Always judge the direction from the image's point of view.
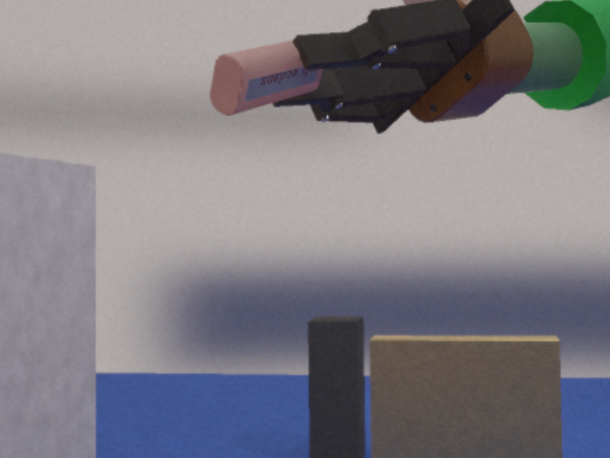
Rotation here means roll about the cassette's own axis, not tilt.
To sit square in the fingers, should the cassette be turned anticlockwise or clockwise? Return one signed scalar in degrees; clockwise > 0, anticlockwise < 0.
30.9
